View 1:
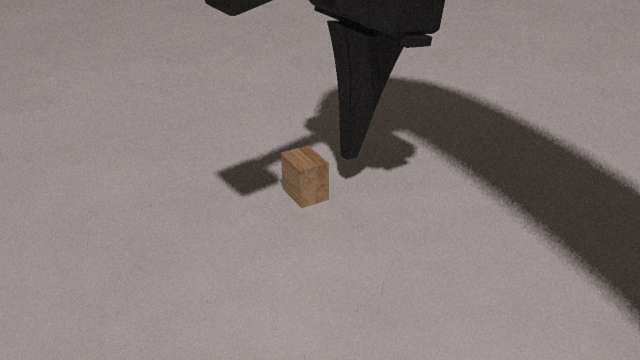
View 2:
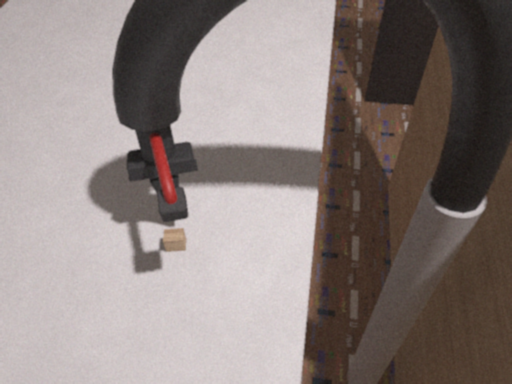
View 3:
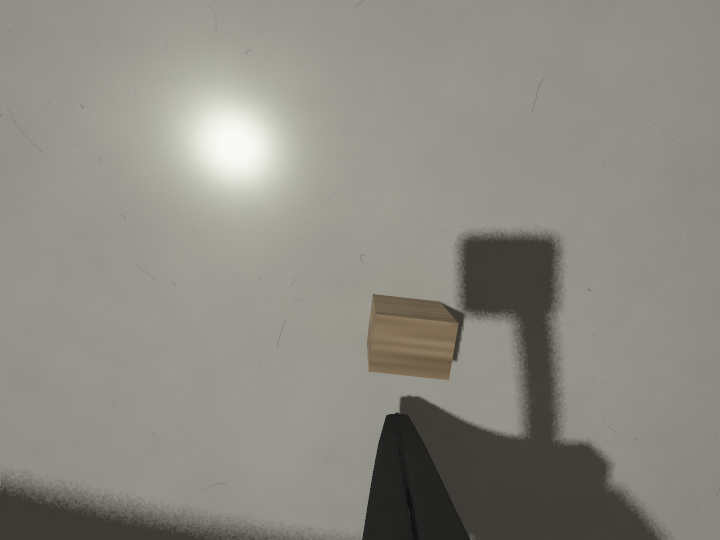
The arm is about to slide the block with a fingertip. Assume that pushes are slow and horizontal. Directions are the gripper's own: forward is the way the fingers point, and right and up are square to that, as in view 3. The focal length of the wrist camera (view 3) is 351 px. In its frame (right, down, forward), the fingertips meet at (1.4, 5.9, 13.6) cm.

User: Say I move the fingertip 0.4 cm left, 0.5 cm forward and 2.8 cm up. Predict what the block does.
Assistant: It slides, and turns clockwise by about 20° (seen from above).
